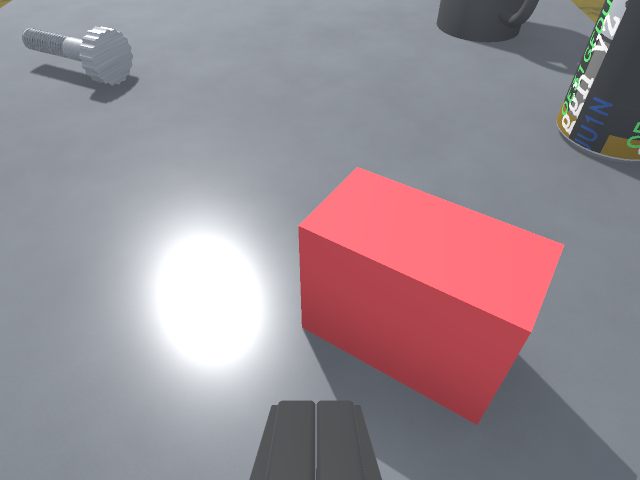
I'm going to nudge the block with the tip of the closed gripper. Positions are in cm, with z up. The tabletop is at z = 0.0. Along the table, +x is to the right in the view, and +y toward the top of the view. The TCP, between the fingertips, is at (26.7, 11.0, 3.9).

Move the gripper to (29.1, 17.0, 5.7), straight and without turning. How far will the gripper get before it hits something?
About 3.8 cm

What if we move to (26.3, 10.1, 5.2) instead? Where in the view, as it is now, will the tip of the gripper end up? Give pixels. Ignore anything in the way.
(301, 434)

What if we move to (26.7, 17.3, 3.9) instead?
(317, 250)

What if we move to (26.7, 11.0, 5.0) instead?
(316, 400)

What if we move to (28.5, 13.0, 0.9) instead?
(367, 400)
